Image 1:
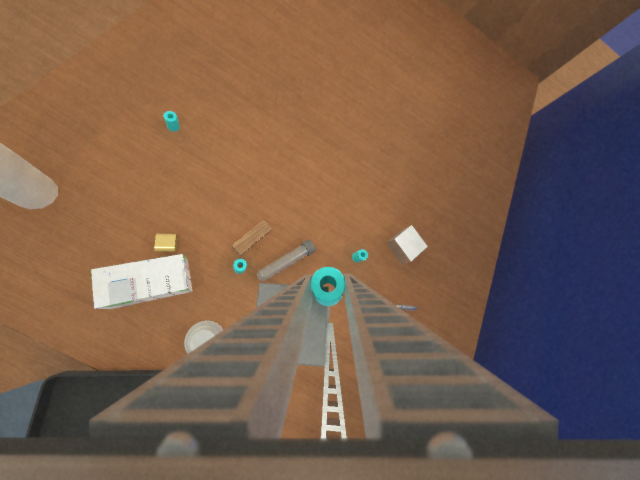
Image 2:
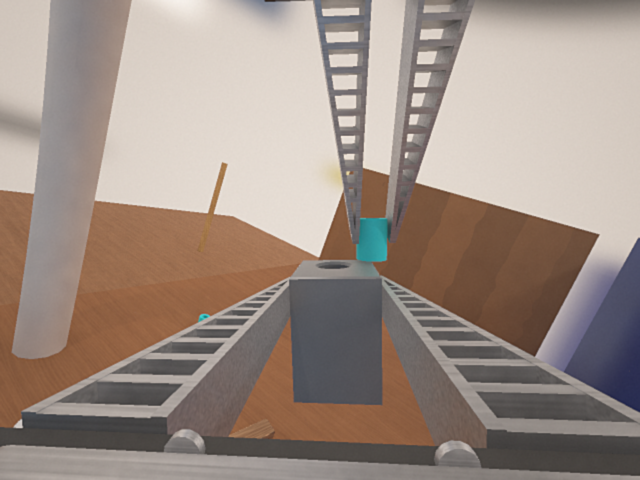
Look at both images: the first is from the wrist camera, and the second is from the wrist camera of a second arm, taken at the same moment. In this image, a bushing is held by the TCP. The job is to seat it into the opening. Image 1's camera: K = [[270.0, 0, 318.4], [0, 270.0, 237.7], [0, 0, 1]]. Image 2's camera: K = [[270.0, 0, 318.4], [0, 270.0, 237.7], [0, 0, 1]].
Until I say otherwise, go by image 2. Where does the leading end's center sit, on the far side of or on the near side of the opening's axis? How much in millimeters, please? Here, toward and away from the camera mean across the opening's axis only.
16 mm to the far side
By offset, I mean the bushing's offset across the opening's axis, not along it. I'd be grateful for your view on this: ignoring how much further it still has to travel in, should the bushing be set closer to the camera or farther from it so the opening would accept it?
closer
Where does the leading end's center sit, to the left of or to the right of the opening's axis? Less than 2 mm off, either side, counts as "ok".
Right
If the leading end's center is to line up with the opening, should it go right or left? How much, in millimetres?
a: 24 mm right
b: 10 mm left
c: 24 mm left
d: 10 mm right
c
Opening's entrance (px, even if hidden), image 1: [288, 312]
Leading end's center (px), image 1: [328, 290]
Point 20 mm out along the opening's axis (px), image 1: [282, 309]
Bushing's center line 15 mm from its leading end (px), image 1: [328, 287]
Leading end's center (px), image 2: [371, 258]
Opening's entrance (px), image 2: [333, 265]
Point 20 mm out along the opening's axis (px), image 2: [332, 232]
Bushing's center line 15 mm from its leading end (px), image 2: [371, 236]
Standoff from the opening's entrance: 1 mm
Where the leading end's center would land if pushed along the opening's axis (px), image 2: [371, 260]
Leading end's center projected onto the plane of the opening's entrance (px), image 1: [328, 290]
